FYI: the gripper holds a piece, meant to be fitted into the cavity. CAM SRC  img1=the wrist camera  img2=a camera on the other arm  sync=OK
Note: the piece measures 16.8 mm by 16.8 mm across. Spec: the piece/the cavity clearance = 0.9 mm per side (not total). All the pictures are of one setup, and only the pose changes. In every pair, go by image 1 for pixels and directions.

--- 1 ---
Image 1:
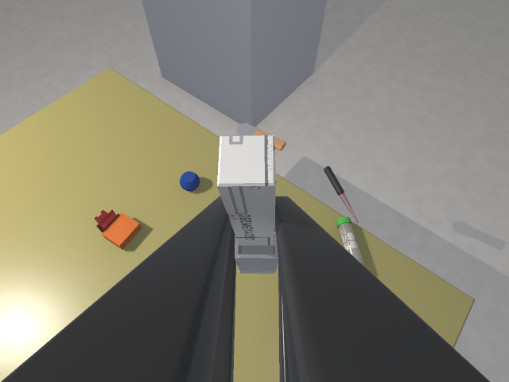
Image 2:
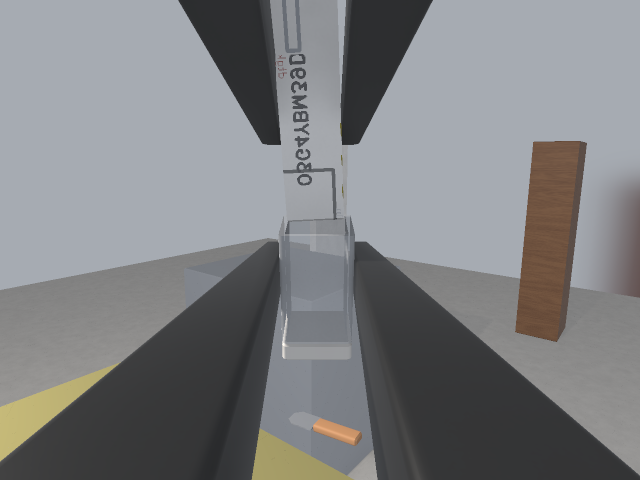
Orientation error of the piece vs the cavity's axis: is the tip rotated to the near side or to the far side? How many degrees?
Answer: Far side, 1 degree
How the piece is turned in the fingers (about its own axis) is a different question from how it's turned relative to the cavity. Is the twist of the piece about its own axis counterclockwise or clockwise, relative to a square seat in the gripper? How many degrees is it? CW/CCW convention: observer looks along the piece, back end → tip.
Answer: 0 degrees
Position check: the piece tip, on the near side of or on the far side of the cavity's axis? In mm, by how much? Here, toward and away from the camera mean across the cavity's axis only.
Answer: Far side, 2 mm
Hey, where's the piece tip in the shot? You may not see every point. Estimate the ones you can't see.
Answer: [257, 228]
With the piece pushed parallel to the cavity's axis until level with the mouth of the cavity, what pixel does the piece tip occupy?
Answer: [256, 230]
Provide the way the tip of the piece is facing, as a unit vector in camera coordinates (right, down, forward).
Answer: [0.05, 0.39, 0.92]

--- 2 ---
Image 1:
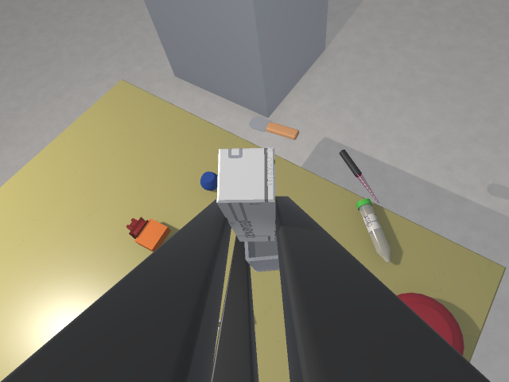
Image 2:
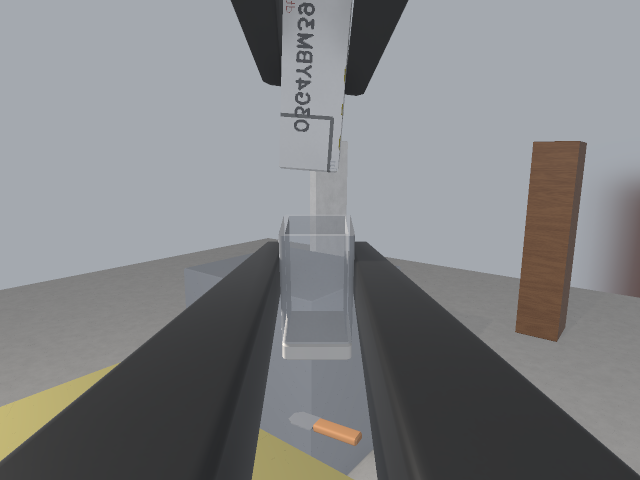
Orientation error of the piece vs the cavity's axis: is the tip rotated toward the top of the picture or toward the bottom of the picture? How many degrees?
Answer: Up, 3 degrees
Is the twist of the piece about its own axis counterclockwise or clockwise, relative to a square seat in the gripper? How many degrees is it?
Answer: 0 degrees
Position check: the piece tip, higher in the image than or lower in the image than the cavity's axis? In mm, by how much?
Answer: Higher, 3 mm
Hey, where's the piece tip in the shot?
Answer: [257, 224]
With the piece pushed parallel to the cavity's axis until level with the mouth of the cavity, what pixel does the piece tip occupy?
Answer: [261, 233]
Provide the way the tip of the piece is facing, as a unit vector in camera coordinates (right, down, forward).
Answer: [0.05, 0.30, 0.95]

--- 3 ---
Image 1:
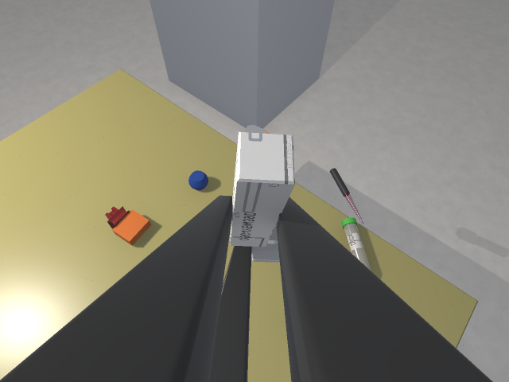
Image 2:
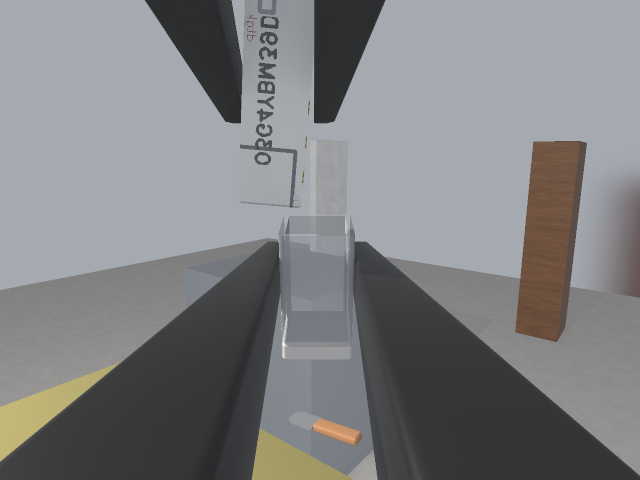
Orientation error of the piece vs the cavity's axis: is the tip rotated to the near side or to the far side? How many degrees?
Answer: 0 degrees
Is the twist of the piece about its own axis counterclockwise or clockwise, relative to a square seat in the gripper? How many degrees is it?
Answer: 0 degrees
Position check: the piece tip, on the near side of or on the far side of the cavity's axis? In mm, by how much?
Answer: Near side, 8 mm
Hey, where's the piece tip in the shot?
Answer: [248, 229]
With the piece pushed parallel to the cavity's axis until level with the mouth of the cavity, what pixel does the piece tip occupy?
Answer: [248, 235]
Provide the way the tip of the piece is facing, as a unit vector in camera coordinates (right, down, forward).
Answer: [-0.09, 0.41, 0.91]

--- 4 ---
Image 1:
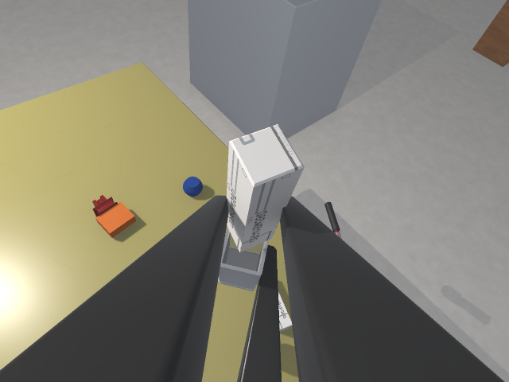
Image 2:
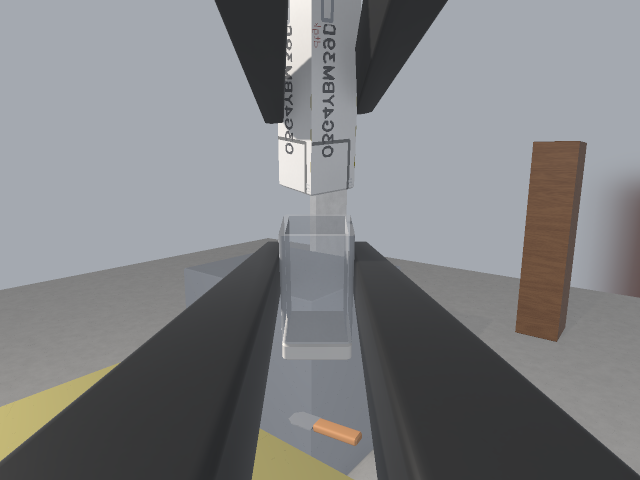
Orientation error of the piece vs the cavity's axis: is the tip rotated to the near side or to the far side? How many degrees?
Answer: Far side, 1 degree
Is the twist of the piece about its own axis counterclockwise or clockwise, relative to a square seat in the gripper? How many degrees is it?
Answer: Counterclockwise, 26 degrees
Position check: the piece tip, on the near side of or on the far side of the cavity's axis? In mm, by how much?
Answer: Far side, 6 mm
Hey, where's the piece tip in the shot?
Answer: [248, 230]
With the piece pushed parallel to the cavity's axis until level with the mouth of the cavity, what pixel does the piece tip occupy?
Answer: [246, 237]
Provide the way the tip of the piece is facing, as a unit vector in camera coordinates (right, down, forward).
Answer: [-0.09, 0.43, 0.90]
